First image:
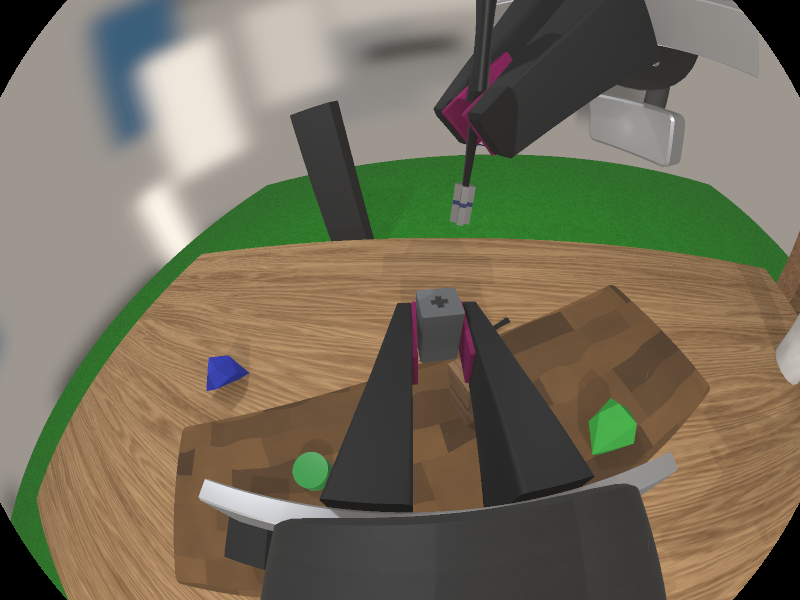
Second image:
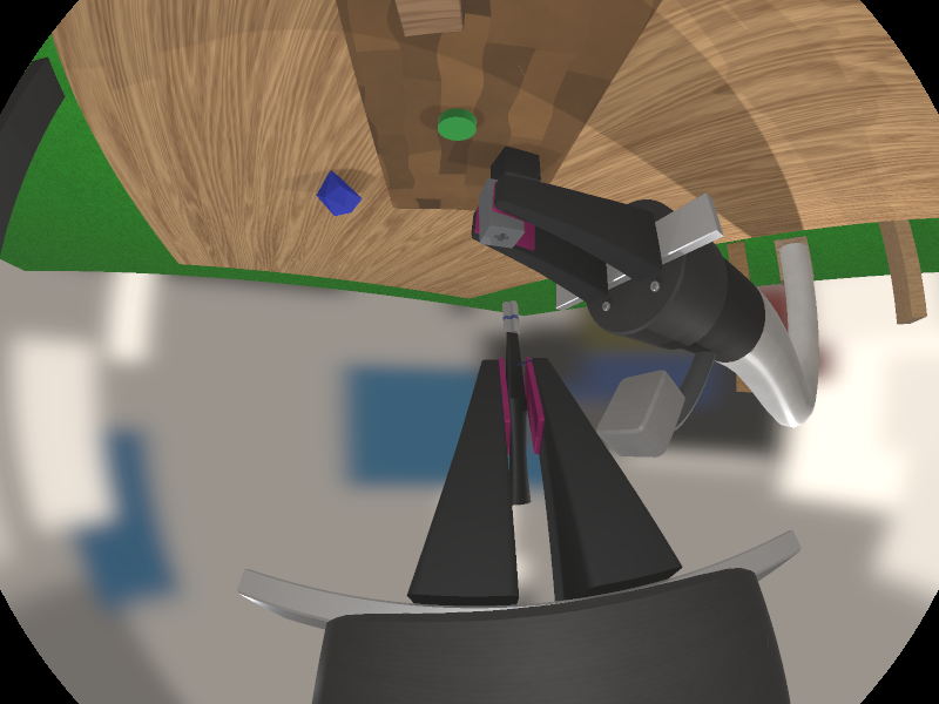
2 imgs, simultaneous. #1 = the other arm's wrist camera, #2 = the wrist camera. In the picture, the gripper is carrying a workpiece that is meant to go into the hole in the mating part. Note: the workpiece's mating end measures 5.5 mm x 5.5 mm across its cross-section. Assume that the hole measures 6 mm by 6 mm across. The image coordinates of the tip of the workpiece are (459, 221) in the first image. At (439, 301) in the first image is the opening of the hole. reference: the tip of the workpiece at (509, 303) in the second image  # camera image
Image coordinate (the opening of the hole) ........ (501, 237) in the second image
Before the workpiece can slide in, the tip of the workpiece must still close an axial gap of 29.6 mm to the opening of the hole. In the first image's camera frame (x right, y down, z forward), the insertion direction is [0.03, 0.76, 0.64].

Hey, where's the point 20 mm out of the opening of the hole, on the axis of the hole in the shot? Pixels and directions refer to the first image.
(443, 251)

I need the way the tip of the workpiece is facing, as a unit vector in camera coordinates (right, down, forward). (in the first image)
[-0.06, 0.77, 0.63]

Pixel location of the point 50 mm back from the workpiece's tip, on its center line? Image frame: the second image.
(517, 448)

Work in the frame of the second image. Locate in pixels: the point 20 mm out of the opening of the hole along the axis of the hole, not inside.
(504, 283)

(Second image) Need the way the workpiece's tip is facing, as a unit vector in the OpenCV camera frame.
[-0.02, -0.96, 0.28]

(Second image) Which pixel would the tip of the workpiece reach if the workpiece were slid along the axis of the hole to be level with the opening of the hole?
(506, 232)

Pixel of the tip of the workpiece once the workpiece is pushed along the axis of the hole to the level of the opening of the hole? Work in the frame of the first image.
(451, 301)

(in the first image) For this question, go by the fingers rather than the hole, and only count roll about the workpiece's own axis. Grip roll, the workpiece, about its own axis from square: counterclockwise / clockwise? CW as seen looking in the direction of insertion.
Clockwise

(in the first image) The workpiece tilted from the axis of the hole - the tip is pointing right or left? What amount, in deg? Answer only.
Left, 5°

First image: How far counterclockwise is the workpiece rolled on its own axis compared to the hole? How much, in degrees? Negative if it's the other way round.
-14

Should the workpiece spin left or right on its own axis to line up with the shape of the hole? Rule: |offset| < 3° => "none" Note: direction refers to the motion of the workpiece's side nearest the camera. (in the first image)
Right

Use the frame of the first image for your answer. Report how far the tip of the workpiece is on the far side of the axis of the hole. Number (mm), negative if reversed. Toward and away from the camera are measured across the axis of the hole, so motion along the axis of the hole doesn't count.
0.9

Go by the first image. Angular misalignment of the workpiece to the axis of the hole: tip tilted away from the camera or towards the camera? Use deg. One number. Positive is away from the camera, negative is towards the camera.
-2

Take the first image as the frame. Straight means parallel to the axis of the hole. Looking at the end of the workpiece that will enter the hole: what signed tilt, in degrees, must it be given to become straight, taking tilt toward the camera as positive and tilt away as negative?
-2°

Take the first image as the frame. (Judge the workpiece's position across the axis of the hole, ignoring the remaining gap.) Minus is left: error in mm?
4.1 mm
